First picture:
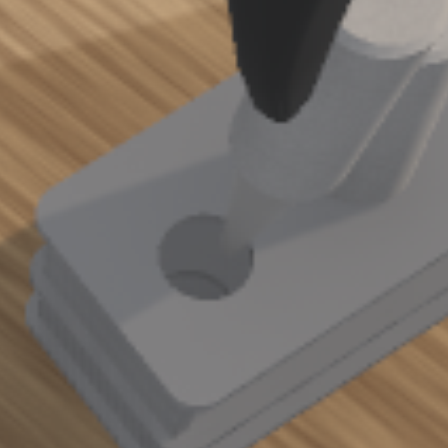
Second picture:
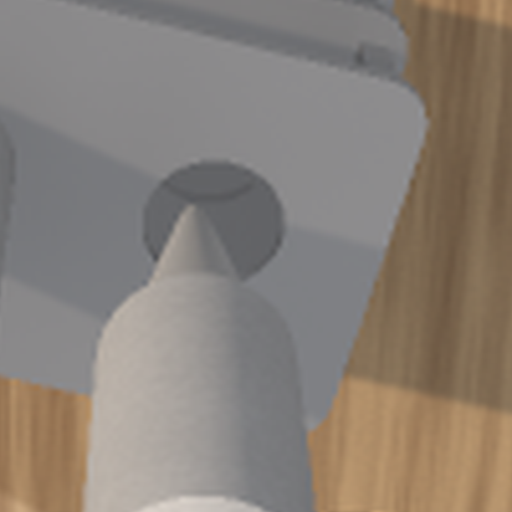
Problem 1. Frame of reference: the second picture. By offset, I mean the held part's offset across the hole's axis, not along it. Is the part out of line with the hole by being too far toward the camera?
Yes
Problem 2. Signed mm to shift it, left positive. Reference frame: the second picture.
-1.8 mm
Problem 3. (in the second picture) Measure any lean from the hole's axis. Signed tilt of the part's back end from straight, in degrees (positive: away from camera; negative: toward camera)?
-7°
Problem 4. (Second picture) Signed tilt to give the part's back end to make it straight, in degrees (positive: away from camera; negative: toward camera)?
+7°
